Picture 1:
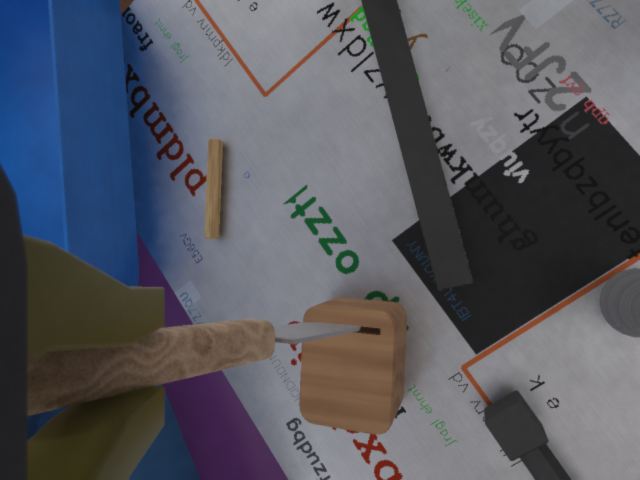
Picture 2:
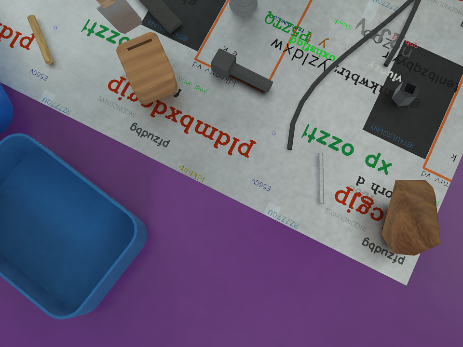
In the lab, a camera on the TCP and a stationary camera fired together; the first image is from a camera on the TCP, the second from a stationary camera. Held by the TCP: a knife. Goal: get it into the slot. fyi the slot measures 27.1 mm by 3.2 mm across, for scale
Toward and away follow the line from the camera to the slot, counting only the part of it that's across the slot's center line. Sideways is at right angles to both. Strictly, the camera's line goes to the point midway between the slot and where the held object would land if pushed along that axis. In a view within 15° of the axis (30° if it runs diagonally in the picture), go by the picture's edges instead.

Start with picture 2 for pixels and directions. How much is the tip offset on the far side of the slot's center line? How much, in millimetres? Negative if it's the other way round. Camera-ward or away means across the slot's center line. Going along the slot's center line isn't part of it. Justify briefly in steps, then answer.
Picture 2: tip at (133, 28), slot at (139, 44)
Picture 1: tip at (339, 324), slot at (352, 328)
Let g be the gap along the axis, d the offset away from picture 2's camera, and s the offset to the right in picture 2
s ≈ 0.0 mm
In picture 2 it looks 16.5 mm out along the axis: 0.46 g + 0.89 d = 16.5
In picture 1 it looks 3.5 mm out along the axis: 0.3 g - 0.63 d - 0.72 s = 3.5
Solving: g = 24.3 mm, d = 6.0 mm
=> +6.0
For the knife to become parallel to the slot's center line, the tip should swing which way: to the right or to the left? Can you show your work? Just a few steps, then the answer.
Tip at (133, 28)
50 mm back along its center line: (111, 4)
If it were straight, that would be at (122, 1)
The difference has a component of 11.8 px to the left
At about 1.11 px/mm, that's 11.8 / 1.11 = 10.6 mm
Its tail end leans asin(10.6 / 50) = 12° that way, so its tip points to the right
=> left
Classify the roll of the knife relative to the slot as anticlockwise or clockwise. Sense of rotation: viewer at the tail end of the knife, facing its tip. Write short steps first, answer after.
Across its tip, its midline runs from (124, 33) to (141, 23)
Matched to the slot, that would run from (124, 33) to (142, 23)
So it's rolled about 2° anticlockwise
=> anticlockwise
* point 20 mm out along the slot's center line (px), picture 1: (341, 336)
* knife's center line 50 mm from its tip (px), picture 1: (270, 336)
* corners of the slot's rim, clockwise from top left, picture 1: (325, 322), (380, 328), (380, 335), (324, 329)
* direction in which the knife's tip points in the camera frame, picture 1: [0.50, 0.08, 0.86]
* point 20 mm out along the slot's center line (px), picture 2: (136, 35)
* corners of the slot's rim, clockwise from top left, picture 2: (127, 48), (151, 38), (152, 40), (128, 50)
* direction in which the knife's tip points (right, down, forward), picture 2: [0.22, 0.17, 0.96]
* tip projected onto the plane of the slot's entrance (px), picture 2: (137, 39)
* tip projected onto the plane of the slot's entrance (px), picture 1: (353, 316)
